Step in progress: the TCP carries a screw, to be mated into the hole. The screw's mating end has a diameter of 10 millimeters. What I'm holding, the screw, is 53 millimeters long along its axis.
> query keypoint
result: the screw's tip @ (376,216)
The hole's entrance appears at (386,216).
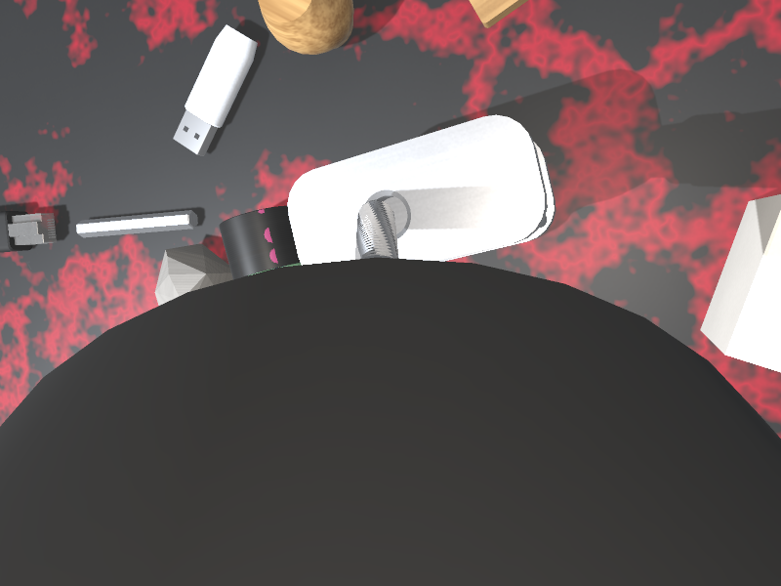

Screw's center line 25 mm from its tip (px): (376,253)
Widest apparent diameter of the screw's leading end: 36 px
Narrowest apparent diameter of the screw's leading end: 34 px
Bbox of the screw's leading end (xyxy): [358, 199, 394, 233]
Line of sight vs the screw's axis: 19°
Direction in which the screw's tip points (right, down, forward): [-0.03, -0.44, 0.90]
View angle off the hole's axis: 19°
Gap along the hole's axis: 4 mm
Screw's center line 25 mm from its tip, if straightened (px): (339,214)
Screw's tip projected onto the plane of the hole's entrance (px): (381,217)
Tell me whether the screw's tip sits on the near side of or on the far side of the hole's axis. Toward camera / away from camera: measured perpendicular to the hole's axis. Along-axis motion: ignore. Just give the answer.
Far side
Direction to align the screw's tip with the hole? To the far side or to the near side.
Near side
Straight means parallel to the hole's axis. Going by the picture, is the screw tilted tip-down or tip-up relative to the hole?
tip-up
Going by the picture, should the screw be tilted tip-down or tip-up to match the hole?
tip-down
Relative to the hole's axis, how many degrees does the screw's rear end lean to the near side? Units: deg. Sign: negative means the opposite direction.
22
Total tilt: 29°
